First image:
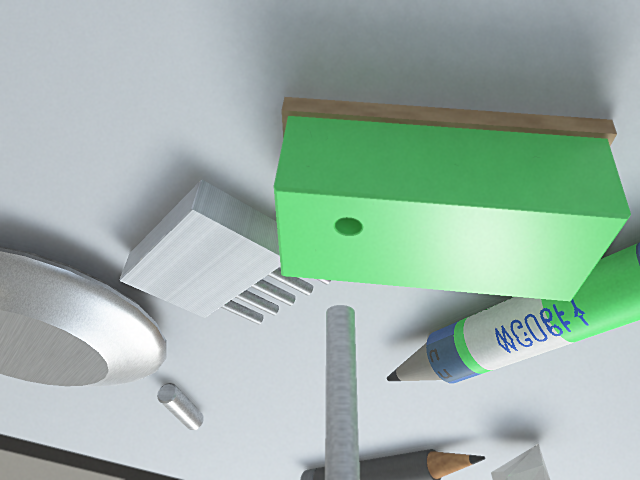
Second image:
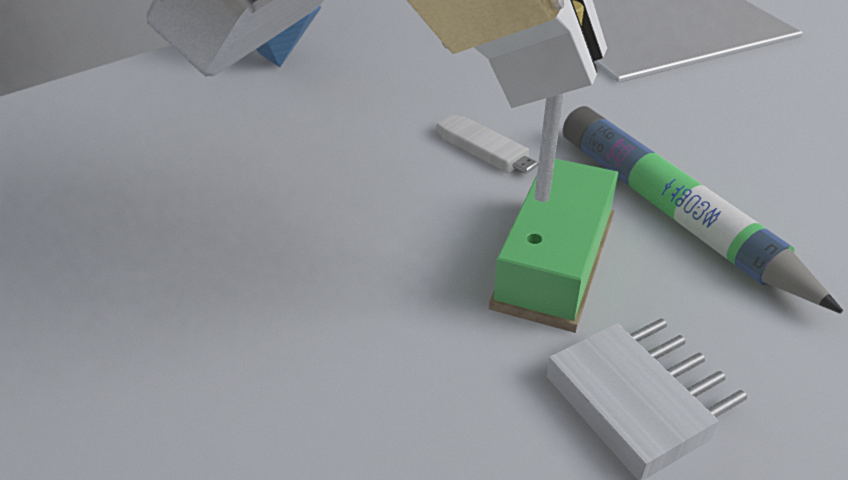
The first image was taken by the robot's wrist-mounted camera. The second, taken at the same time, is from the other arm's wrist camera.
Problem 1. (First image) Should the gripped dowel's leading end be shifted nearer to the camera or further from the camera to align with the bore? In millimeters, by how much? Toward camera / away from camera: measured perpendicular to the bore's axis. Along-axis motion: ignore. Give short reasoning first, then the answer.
The first image: tip at (340, 312), bore at (348, 226)
The second image: tip at (541, 197), bore at (534, 238)
Let g be the gap along the axis, d the offset away from the first image's camera, and s the offset to the right in the first image
s ≈ 0.0 mm
In the first image it looks 13.7 mm out along the axis: 0.78 g + 0.63 d = 13.7
In the second image it looks 1.0 mm across the axis (right is positive): 0.98 d + 0.21 s = 1.0
Solving: g = 16.7 mm, d = 1.0 mm
So: nearer, 1.0 mm
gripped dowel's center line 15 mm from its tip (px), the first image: (341, 403)
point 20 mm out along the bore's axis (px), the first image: (339, 326)
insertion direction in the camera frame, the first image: [0.10, -0.79, 0.61]
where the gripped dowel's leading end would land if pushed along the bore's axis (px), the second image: (537, 239)
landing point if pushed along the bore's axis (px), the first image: (347, 230)
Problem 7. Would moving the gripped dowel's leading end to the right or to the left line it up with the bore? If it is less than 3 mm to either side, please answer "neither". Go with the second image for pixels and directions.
neither
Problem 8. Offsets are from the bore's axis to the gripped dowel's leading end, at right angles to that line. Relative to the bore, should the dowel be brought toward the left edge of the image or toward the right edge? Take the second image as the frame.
It should be brought toward the left edge.
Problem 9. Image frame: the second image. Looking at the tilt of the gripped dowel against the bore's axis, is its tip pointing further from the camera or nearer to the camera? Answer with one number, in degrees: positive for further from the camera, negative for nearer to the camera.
-5
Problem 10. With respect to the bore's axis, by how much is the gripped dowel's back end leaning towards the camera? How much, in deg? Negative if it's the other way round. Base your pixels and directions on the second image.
-5
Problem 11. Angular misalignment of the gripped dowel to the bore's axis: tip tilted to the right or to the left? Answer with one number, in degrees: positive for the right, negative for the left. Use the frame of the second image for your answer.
-1
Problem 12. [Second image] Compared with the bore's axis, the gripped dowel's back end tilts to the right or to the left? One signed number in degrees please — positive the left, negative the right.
-1
